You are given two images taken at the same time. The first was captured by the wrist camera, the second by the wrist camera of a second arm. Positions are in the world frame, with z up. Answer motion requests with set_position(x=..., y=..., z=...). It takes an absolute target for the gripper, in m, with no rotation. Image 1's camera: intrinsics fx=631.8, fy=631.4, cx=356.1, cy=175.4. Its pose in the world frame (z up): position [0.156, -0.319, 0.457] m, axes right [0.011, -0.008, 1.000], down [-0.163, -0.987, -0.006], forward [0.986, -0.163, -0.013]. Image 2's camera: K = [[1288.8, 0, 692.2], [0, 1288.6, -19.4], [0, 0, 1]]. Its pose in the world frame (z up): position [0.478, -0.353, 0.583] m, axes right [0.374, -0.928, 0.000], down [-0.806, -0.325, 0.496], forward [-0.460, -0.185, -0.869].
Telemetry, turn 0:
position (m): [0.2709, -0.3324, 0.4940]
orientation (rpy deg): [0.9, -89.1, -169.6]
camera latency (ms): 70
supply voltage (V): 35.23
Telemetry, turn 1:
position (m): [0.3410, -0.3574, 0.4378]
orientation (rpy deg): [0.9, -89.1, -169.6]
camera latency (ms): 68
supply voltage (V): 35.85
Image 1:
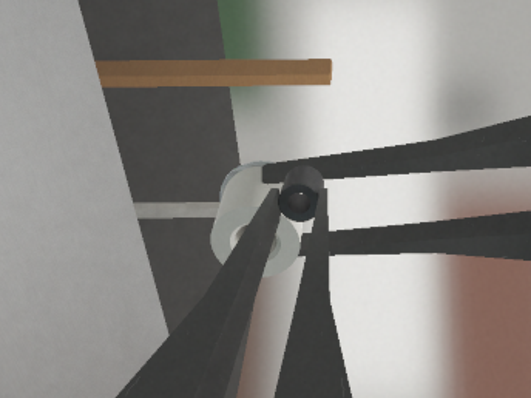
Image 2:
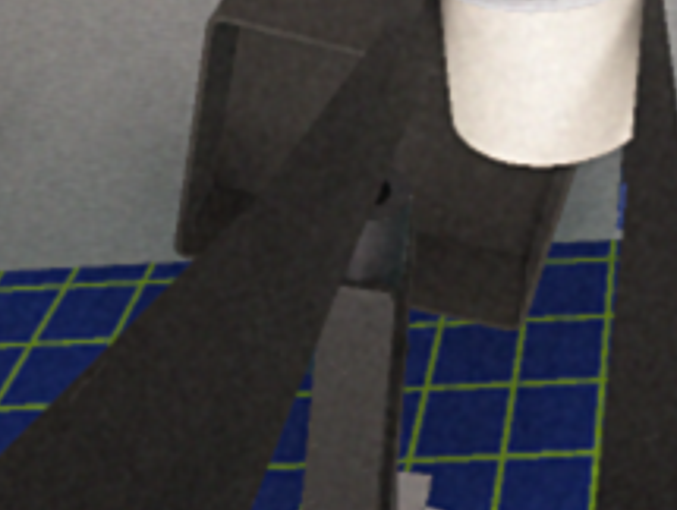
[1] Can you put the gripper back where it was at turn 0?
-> set_position(x=0.2709, y=-0.3324, z=0.4940)

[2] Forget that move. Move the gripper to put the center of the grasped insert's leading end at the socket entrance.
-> set_position(x=0.3520, y=-0.3795, z=0.4197)

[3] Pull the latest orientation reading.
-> [0.9, -89.1, -169.6]
